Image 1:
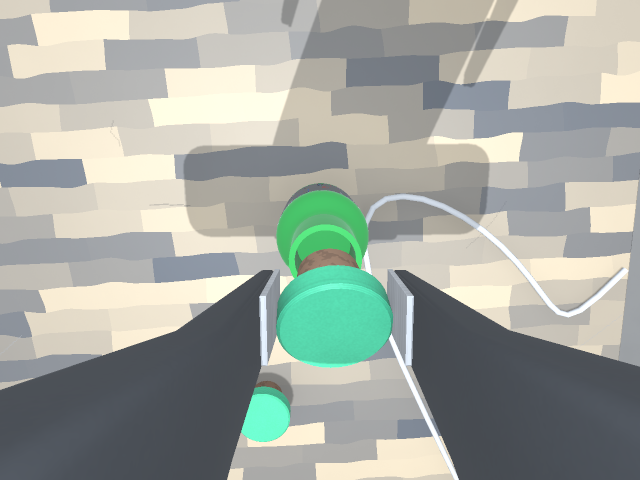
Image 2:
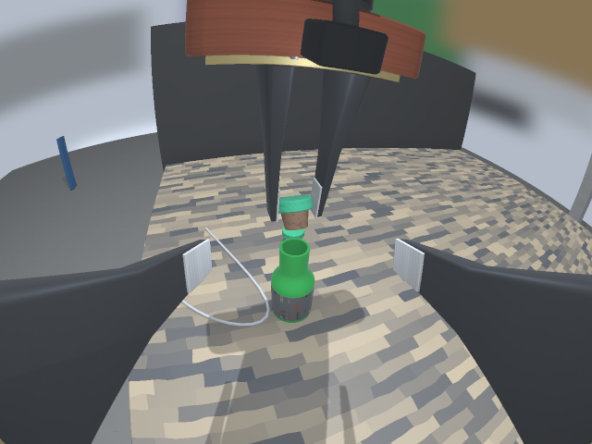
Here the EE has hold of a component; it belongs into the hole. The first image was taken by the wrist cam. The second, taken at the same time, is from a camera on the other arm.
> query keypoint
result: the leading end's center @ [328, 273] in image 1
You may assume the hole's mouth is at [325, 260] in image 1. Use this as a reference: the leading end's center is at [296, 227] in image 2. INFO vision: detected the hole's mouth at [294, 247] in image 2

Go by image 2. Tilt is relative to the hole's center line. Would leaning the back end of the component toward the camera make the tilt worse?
No
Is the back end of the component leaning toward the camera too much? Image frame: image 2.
No
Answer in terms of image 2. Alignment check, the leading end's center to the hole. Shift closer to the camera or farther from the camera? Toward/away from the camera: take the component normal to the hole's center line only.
Farther
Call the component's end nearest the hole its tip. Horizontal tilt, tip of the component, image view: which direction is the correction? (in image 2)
Left
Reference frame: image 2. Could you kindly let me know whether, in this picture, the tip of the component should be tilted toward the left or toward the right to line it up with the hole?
The tip should be tilted toward the left.
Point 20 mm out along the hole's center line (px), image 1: [327, 276]
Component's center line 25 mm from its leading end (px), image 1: [335, 329]
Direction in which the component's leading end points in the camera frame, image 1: [-0.06, -0.56, 0.83]
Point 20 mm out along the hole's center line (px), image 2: [295, 229]
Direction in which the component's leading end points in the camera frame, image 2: [0.11, 0.97, 0.23]
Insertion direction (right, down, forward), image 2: [-0.04, 0.84, 0.55]
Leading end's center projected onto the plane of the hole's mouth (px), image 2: [295, 248]
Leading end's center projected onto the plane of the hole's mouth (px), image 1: [325, 255]
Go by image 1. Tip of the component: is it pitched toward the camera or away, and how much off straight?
Toward, 22°
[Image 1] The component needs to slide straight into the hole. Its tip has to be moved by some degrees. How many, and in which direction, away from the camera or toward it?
22 degrees, away from the camera.
